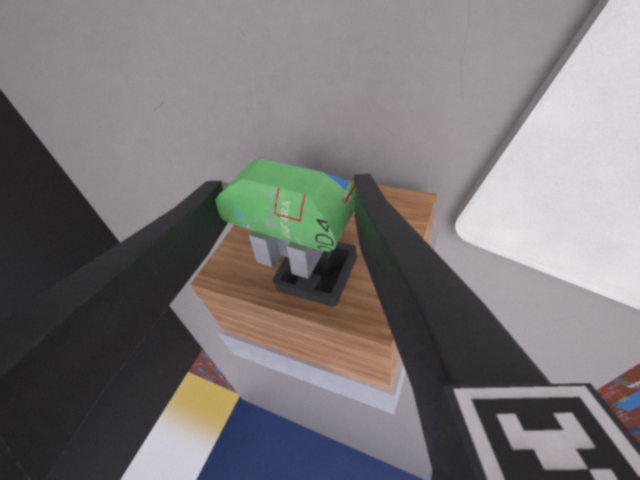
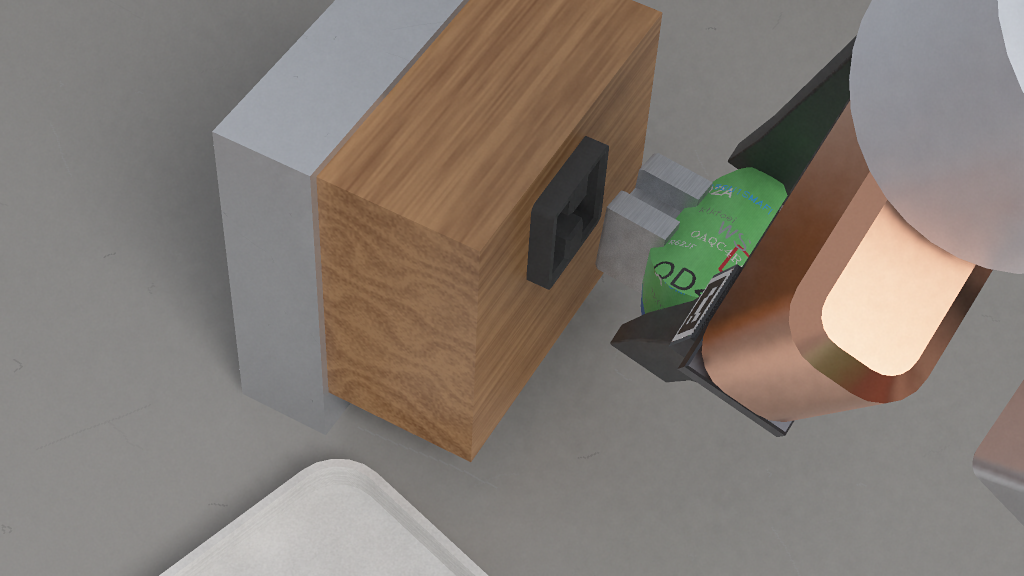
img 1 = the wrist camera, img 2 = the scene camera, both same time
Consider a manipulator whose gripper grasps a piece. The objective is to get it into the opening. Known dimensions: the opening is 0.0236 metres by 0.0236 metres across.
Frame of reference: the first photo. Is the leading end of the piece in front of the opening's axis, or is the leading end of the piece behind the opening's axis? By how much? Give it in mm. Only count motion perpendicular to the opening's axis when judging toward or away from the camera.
Behind, 2.0 mm

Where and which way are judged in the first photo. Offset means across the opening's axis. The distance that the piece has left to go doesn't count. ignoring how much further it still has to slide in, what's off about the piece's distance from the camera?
it's too far

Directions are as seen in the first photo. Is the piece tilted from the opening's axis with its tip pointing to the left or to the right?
Left

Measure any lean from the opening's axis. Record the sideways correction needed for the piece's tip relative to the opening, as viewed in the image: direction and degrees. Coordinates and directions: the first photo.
Right, 5°

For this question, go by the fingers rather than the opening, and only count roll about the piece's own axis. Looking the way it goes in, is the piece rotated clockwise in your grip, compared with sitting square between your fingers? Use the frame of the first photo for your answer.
Yes

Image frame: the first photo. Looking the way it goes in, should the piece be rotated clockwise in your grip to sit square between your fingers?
No

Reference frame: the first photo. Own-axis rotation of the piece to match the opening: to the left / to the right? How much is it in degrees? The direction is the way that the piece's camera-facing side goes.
Right, 1 deg
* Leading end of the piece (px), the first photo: (295, 251)
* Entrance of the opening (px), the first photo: (315, 263)
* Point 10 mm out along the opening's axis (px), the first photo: (311, 249)
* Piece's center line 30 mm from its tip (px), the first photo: (286, 196)
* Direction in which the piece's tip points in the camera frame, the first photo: [0.06, 0.68, 0.73]
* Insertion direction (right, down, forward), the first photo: [0.14, 0.66, 0.74]
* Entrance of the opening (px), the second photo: (578, 218)
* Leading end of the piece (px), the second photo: (623, 209)
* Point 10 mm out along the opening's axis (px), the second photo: (613, 233)
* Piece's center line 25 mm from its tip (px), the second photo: (709, 256)
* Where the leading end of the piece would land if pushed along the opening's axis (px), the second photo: (591, 195)
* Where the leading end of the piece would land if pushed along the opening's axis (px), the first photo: (299, 264)
